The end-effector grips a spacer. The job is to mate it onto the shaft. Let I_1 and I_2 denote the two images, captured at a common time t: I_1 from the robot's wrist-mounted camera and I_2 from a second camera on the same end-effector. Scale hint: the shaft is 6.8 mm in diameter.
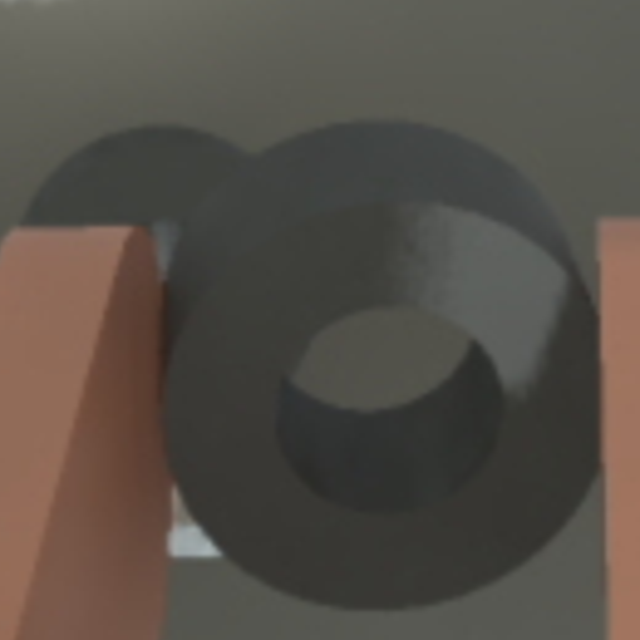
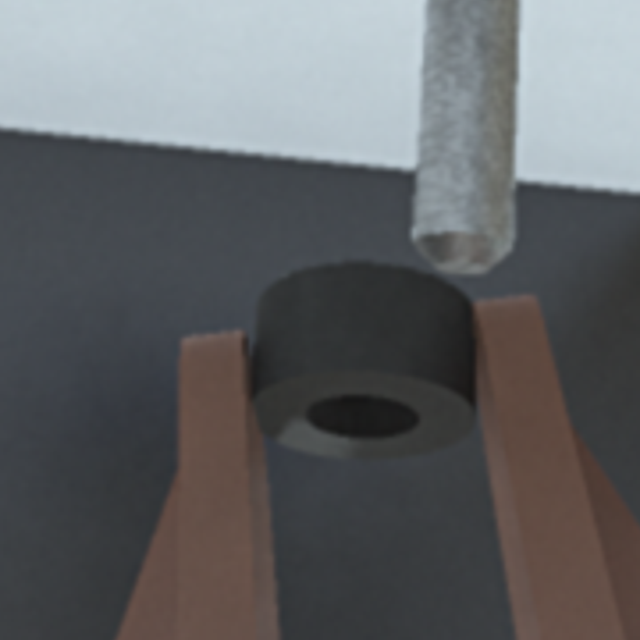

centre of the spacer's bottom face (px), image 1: (371, 314)
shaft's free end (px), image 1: (198, 481)
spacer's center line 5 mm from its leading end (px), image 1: (382, 373)
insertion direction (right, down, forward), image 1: [-0.17, -0.12, 0.98]
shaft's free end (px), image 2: (461, 267)
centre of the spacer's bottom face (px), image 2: (366, 310)
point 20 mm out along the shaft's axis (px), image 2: (447, 577)
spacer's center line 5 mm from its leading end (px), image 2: (363, 376)
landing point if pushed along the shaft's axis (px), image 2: (367, 284)
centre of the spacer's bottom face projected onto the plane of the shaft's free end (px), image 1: (365, 304)
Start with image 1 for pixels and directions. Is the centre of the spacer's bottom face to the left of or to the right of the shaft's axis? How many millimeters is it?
6.3 mm right
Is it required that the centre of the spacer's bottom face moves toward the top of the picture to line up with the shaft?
no
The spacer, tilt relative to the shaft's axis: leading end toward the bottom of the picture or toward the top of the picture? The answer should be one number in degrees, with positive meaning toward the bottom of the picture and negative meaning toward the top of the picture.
-13
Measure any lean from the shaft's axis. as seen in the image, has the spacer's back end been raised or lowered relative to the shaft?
it's been lowered.
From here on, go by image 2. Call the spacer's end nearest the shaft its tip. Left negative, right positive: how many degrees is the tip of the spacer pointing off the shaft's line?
-2°
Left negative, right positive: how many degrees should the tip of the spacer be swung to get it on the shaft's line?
2°
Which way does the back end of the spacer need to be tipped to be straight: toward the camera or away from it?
The back end needs to be tipped away from the camera.
